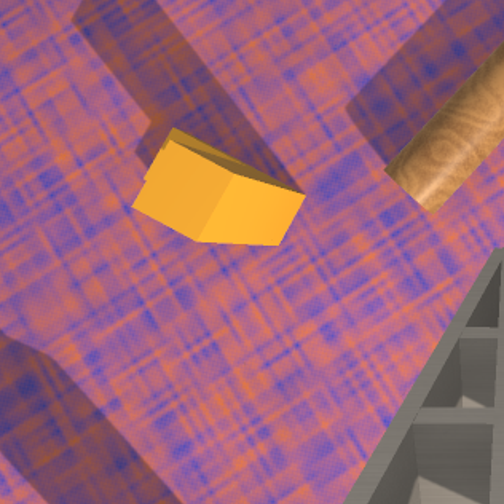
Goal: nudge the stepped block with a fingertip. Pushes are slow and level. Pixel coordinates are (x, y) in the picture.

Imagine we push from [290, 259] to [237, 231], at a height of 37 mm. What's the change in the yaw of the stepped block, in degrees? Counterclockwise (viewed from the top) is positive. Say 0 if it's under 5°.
-7
